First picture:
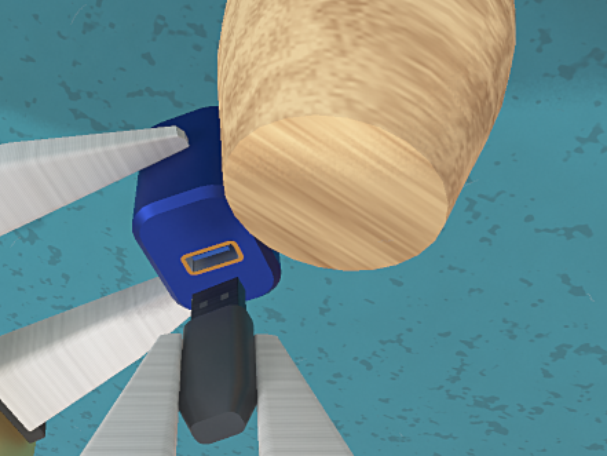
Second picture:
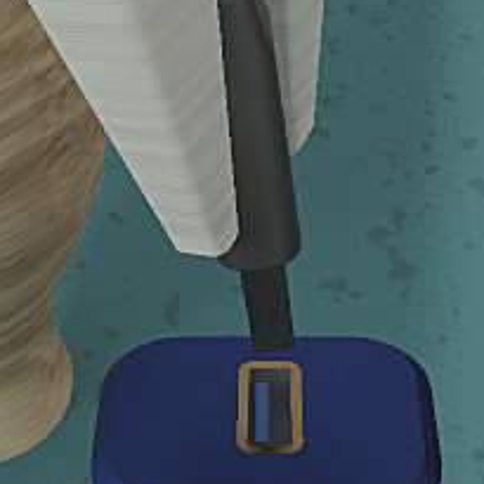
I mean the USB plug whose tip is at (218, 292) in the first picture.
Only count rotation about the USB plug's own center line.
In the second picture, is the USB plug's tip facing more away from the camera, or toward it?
Away

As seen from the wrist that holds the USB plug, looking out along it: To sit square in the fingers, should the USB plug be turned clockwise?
Yes
